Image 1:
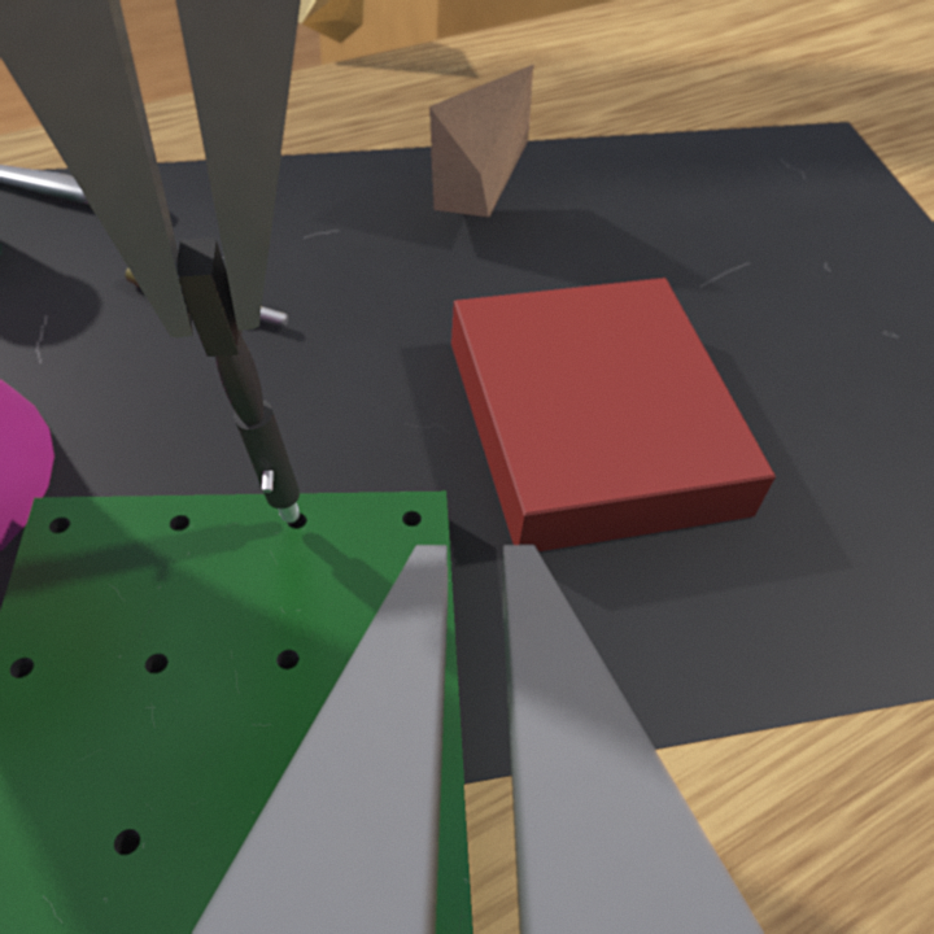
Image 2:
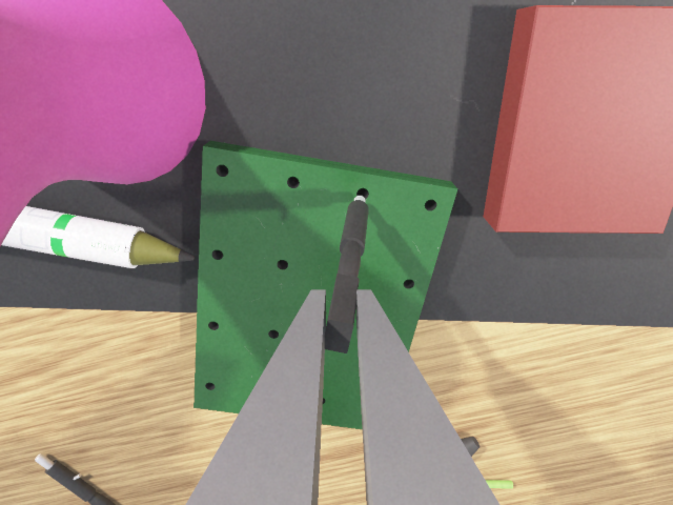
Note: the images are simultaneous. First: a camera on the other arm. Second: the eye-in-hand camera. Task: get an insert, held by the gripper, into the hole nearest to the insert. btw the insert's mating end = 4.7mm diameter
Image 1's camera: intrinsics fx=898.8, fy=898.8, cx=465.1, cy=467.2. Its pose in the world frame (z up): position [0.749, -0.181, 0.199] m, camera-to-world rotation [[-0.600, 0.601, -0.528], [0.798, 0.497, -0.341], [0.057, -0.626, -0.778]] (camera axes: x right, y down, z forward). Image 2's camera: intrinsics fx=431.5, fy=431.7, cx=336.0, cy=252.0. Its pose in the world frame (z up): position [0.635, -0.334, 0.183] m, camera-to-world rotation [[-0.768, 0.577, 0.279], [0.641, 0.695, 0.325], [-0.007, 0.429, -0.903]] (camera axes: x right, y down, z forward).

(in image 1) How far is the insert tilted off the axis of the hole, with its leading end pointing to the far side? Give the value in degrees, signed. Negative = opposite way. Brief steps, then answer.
Leading end at (290, 515)
50 mm back along its center line: (243, 388)
If it were straight, that would be at (267, 373)
The difference has a component of 10.8 px to the near side
At about 3.52 px/mm, that's 10.8 / 3.52 = 3.1 mm
Its back end leans asin(3.1 / 50) = 4° that way, so its leading end points to the far side
=> 4
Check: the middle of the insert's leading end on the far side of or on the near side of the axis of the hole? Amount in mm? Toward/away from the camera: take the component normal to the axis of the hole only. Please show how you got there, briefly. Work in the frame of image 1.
Image 1: leading end at (290, 515), hole at (297, 520)
Image 2: leading end at (359, 200), hole at (362, 193)
Let g be the gap along the axis, d the offset away from image 1's camera, and s the offset to the right in image 1
s ≈ -1.4 mm
In image 1 it looks 1.5 mm out along the axis: 0.59 g + 0.81 d = 1.5
In image 2 it looks 2.2 mm out along the axis: 0.31 g - 0.94 d + 0.16 s = 2.2
Solving: g = 4.2 mm, d = -1.2 mm
=> near side, 1.2 mm
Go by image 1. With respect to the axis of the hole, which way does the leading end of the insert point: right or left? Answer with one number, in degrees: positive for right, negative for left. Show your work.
Leading end at (290, 515)
50 mm back along its center line: (243, 388)
If it were straight, that would be at (267, 373)
The difference has a component of 25.7 px left
At about 5.04 px/mm, that's 25.7 / 5.04 = 5.1 mm
Its back end leans asin(5.1 / 50) = 6° that way, so its leading end points right
=> 6
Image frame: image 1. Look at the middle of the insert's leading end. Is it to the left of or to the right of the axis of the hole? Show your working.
Leading end at (290, 515), hole at (297, 520)
Gap along the axis ≈ 4.2 mm
Pushed straight in, it lands at (292, 525)
Its miss has a component of 5.5 px left
Scale that way ≈ 4.05 px/mm
Offset = 5.5 / 4.05 = 1.4 mm
=> left
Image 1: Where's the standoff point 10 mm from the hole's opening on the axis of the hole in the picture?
(293, 497)
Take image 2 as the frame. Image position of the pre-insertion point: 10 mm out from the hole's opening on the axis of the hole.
(363, 201)
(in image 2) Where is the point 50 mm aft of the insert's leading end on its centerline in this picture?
(349, 261)
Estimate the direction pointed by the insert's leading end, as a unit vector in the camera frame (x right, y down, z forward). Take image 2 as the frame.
[0.11, -0.48, 0.87]
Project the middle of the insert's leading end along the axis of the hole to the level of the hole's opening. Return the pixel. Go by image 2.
(359, 196)
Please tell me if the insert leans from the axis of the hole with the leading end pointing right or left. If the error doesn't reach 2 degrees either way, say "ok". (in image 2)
right
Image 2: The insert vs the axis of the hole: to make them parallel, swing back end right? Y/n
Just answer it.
yes
